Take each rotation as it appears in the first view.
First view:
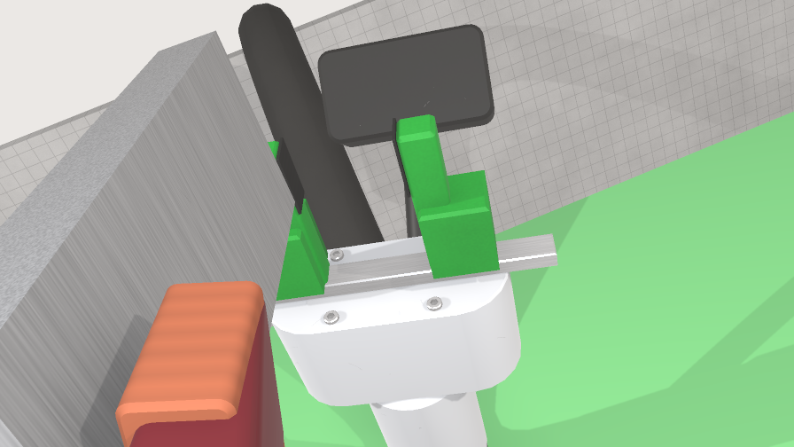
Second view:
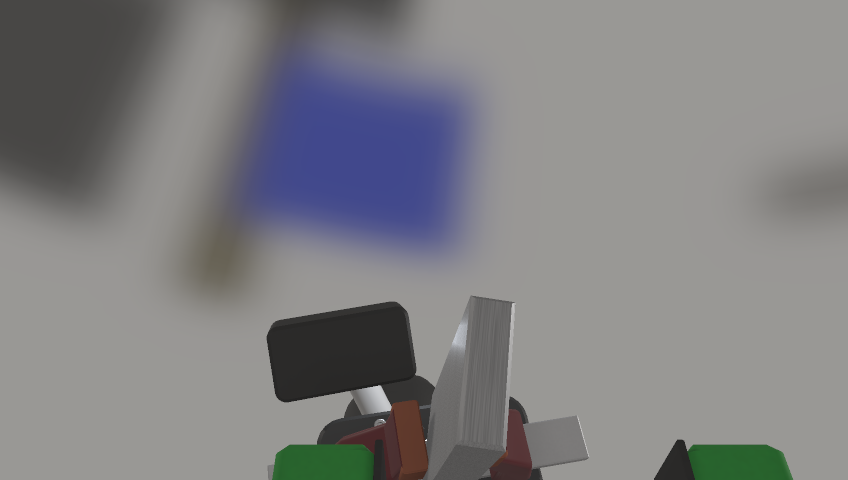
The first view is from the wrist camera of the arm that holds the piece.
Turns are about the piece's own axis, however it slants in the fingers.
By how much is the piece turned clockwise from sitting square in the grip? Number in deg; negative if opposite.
-17
